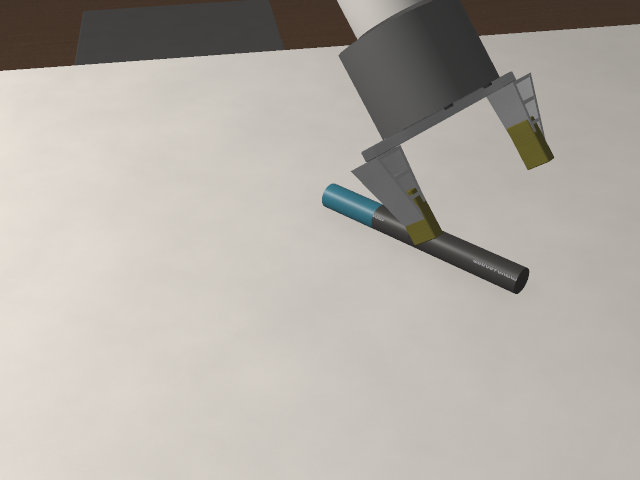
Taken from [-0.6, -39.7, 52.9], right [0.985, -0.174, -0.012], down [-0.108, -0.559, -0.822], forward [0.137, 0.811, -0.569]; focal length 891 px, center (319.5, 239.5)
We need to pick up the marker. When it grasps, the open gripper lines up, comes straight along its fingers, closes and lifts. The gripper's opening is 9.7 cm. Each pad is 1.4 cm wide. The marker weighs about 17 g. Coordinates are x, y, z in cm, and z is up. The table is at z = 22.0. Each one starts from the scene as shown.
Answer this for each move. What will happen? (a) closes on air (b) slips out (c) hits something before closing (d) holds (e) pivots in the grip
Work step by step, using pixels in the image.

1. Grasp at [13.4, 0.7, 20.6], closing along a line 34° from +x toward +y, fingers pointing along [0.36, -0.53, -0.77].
Open fingertips: [384, 318] and [489, 248]
Their height above the table: -1.4 cm
Way in: a finger hits the table at [356, 284].
Answer: c

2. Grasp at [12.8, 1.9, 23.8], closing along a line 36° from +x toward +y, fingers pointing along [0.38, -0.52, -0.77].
Open fingertips: [373, 262] and [476, 194]
Their height above the table: 1.8 cm
Way in: clear.
The fingers overlap it by 0.3 cm from their tips.
They meet a corner or a slope.
That's too steep for friction to hold.
Answer: b

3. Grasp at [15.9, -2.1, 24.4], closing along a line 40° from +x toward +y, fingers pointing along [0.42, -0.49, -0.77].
Open fingertips: [454, 293] and [544, 213]
Their height above the table: 2.4 cm
Way in: clear.
Between the pads: nothing. They close 0.5 cm short of it.
Answer: a

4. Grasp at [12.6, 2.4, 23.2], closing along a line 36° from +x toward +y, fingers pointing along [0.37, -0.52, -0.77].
Open fingertips: [367, 265] and [471, 199]
Their height above the table: 1.2 cm
Way in: clear.
The fingers overlap it by 1.1 cm from their tips.
Width at the pads: 1.5 cm
Once gripped, the pads press on it about 5° from head-on.
Weight: about 17 g
Center of mass: [418, 234]
The pads can hold that.
Answer: d

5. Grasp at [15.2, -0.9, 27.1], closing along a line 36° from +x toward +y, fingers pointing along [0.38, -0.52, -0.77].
Open fingertips: [433, 236] and [537, 166]
Their height above the table: 5.1 cm
Way in: clear.
Between the pads: nothing. They close 4.0 cm short of it.
Answer: a
